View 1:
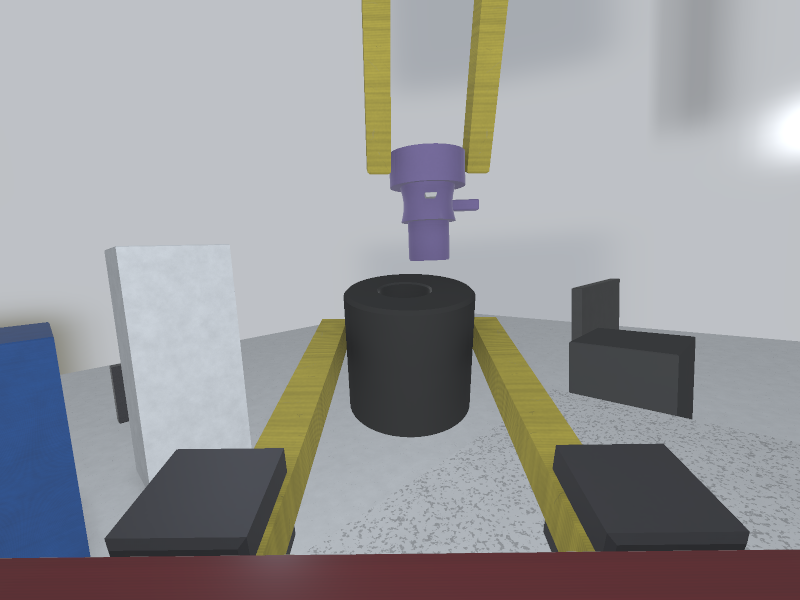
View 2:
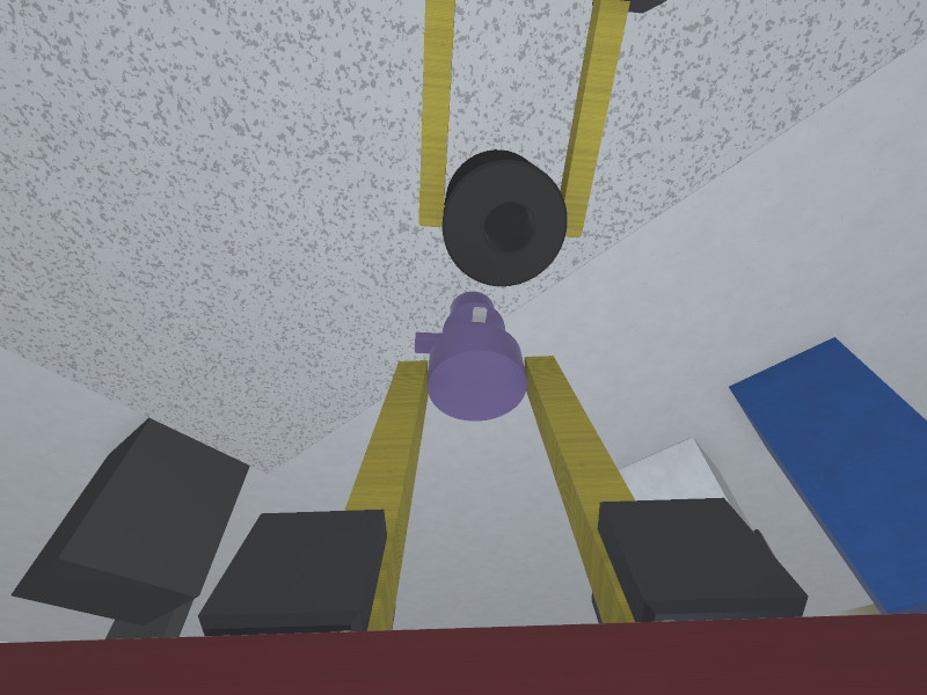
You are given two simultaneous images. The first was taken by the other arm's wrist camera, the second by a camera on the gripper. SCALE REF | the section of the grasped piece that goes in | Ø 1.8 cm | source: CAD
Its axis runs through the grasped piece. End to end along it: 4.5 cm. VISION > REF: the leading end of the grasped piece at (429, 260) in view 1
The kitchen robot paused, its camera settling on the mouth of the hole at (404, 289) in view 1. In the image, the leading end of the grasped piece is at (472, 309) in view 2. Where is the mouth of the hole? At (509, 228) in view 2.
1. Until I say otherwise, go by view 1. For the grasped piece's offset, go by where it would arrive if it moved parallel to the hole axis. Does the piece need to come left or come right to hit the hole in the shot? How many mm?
Left, 9.8 mm
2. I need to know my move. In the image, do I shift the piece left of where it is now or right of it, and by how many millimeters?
Left of it, 9.8 mm
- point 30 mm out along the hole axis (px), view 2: (519, 251)
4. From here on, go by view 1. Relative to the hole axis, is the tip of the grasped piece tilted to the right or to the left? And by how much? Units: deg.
2° right
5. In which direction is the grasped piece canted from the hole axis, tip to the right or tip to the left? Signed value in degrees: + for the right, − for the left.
2
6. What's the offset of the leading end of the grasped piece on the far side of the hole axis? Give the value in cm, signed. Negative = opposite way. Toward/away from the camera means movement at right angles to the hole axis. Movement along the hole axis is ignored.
3.31
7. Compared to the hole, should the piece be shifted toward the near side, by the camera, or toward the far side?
Toward the near side, 33.1 mm.
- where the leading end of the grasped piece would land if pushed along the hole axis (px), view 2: (471, 305)
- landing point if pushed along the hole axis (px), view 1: (429, 268)
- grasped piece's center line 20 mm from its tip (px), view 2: (474, 340)
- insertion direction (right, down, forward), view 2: [-0.01, -0.48, 0.88]
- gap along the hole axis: 0.37 cm
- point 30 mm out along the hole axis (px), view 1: (404, 204)
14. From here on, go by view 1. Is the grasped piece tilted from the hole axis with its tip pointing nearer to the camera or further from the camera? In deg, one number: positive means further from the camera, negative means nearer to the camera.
-11
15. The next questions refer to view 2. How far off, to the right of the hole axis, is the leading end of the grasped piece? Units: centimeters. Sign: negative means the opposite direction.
-2.07
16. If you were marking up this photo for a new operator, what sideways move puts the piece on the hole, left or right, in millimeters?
Right, 20.7 mm
